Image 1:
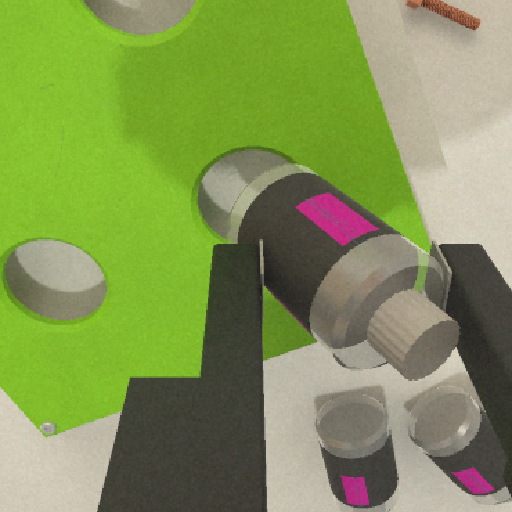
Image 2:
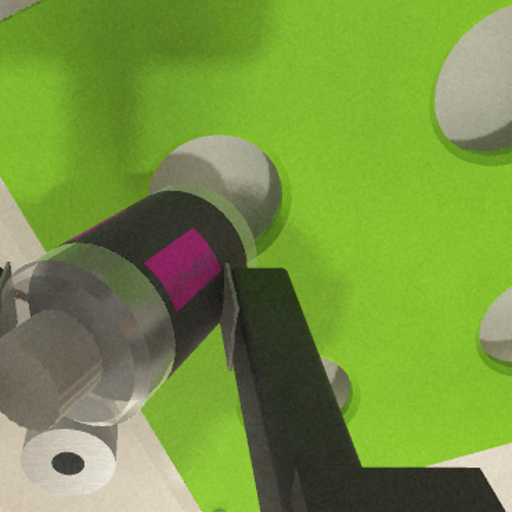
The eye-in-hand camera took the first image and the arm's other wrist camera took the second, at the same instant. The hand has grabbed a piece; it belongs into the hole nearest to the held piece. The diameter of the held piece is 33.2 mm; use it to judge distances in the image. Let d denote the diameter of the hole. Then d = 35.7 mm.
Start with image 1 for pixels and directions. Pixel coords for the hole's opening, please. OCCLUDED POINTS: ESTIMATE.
(252, 205)
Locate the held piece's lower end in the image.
(273, 213)
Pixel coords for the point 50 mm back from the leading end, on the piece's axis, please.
(385, 310)
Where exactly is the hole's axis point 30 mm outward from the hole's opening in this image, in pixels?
(254, 253)
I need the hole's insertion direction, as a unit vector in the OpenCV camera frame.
[-0.01, -0.52, 0.85]
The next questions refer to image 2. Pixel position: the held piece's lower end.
(195, 248)
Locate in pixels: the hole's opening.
(215, 204)
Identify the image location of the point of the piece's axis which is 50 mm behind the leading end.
(75, 342)
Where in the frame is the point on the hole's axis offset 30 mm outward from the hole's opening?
(227, 260)
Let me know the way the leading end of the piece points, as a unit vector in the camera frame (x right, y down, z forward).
[0.49, -0.39, 0.78]
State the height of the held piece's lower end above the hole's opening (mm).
15.5 mm
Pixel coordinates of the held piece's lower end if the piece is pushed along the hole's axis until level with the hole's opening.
(191, 220)
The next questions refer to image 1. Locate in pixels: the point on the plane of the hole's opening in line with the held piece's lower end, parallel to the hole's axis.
(271, 191)
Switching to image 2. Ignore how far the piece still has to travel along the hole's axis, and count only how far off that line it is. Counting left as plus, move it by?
-6.8 mm
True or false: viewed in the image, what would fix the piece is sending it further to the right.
True
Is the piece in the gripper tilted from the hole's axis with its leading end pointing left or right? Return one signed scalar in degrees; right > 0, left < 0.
28
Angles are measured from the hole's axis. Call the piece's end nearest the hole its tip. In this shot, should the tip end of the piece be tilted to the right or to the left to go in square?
It should be tilted to the left.
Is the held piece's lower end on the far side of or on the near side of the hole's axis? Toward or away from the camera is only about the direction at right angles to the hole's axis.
Far side
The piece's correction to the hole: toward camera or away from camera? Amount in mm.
Toward camera, 3.5 mm.
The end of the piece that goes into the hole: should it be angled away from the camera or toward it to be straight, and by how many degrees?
Toward the camera, 11°
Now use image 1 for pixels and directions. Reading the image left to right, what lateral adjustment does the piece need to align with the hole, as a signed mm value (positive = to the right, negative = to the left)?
-6.2 mm
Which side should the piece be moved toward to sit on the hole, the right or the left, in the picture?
left
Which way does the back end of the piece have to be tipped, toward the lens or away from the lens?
Toward the lens
